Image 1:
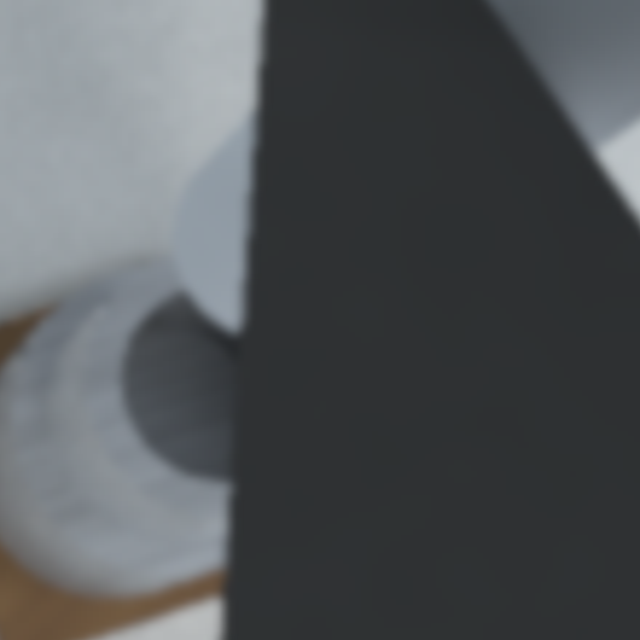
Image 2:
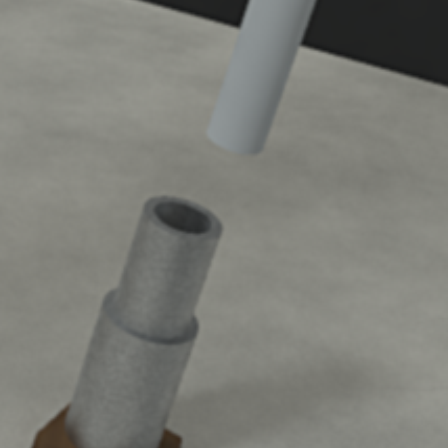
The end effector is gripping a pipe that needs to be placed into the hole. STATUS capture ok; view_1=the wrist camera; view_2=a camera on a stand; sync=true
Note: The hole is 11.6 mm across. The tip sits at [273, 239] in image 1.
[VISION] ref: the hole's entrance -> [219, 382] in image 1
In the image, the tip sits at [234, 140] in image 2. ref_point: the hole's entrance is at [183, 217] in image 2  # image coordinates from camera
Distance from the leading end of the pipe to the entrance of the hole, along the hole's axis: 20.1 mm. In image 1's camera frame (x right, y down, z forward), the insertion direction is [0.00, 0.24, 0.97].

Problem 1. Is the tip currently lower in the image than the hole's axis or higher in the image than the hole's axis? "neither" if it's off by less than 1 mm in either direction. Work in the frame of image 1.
higher

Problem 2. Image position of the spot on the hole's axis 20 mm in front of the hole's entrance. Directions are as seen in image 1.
[277, 342]

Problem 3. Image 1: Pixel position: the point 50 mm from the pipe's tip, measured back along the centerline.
[482, 61]

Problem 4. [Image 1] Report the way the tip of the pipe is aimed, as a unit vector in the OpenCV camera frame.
[0.00, 0.24, 0.97]

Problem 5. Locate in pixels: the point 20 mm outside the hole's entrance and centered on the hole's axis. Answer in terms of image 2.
[213, 126]

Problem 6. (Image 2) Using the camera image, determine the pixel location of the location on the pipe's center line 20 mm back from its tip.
[268, 41]

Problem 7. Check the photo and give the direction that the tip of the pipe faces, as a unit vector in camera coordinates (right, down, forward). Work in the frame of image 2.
[-0.24, 0.87, 0.43]

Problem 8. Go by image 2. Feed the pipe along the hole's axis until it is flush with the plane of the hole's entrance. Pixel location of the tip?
[203, 232]

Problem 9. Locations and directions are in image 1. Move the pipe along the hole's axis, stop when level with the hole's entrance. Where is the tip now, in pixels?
[215, 288]
